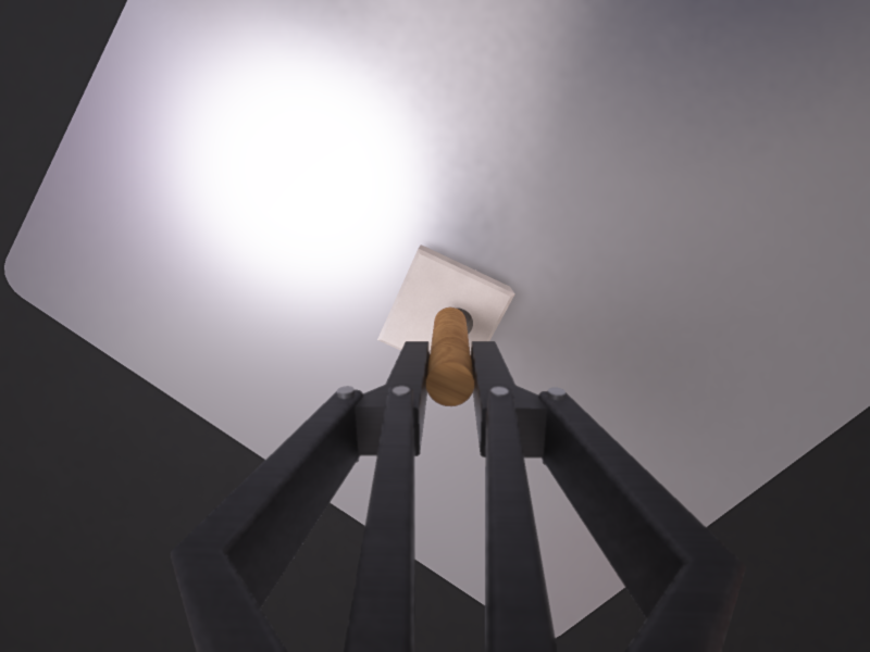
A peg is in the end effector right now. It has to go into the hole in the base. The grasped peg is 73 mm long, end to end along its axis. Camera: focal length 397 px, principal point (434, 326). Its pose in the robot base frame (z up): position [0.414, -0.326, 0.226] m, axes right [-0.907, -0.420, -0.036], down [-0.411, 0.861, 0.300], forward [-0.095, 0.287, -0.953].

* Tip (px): (450, 322)
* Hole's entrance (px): (457, 323)
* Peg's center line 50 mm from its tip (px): (450, 359)
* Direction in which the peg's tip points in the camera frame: [0.04, -0.30, 0.95]
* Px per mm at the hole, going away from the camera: 1.8
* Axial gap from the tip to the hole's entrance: 9.6 mm
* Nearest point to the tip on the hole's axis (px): (457, 329)
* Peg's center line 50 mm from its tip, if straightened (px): (450, 359)
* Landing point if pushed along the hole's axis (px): (450, 317)

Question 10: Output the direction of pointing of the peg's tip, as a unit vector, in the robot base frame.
[0.00, 0.00, -1.00]

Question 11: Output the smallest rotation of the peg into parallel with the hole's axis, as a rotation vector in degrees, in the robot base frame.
[0, 0, 0]

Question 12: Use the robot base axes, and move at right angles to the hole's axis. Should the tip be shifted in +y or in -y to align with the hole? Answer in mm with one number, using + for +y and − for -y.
+1.5

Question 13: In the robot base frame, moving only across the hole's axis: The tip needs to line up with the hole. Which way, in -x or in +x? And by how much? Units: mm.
-x, 4.8 mm

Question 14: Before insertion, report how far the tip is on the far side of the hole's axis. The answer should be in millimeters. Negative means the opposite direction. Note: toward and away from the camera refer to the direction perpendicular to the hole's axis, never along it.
-3.6
